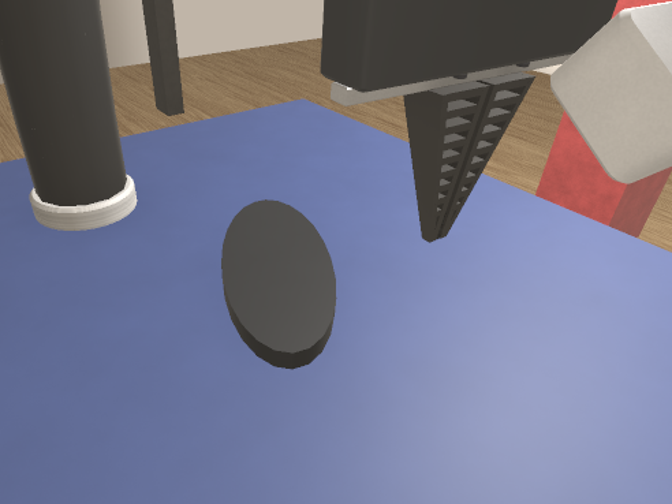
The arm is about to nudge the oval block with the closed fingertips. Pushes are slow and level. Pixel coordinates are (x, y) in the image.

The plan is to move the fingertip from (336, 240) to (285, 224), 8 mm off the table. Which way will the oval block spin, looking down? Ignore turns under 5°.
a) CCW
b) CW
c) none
a
